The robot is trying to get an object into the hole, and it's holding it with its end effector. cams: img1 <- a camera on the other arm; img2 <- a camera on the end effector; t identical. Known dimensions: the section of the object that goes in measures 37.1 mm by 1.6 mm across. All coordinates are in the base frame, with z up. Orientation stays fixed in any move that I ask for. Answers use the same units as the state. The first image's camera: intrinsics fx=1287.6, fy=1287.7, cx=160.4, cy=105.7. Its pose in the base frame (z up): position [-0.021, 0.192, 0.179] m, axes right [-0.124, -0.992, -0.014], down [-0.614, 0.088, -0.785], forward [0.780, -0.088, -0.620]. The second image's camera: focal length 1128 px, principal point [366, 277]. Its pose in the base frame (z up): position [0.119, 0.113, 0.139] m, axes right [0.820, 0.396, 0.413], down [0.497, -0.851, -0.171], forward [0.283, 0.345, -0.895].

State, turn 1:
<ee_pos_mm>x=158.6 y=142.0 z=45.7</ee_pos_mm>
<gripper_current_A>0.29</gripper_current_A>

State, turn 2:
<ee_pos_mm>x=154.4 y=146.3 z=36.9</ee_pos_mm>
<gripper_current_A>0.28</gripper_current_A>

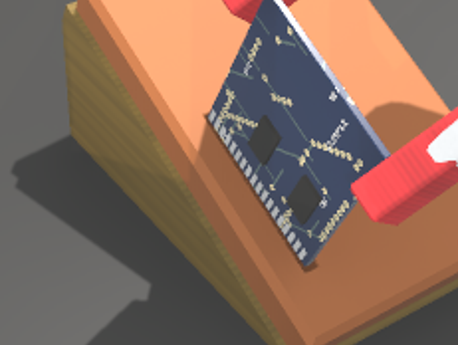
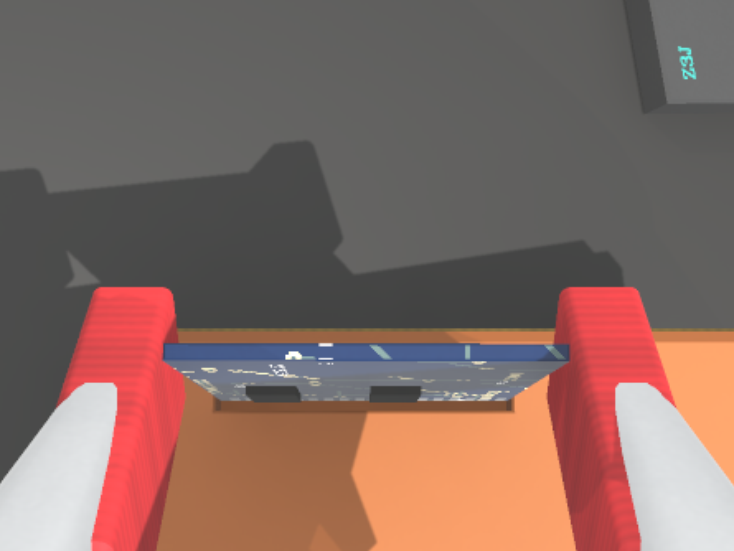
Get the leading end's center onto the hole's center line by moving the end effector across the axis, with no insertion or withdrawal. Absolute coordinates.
x=154.5 y=145.8 z=36.9
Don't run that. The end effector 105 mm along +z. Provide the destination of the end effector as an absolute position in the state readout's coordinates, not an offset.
x=154.4 y=146.3 z=141.9
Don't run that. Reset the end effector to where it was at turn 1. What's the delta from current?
x=4.2 y=-4.3 z=8.8
